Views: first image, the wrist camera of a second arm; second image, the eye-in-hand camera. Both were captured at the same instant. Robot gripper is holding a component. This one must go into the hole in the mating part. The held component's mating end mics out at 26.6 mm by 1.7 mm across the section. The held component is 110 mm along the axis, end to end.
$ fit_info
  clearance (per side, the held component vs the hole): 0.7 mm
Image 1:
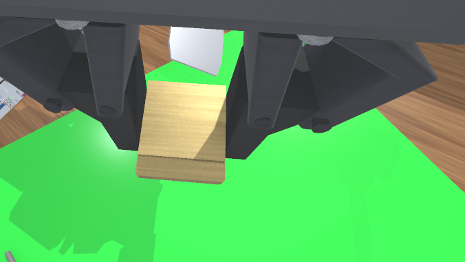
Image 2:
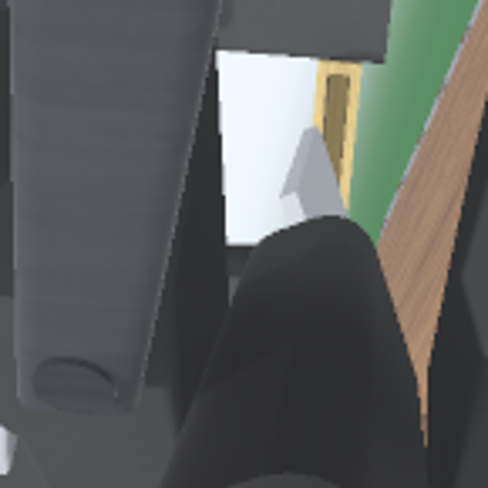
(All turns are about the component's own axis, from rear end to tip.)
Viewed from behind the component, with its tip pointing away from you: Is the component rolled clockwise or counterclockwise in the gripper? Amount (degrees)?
Counterclockwise, 23°
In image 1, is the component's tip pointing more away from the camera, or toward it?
Toward
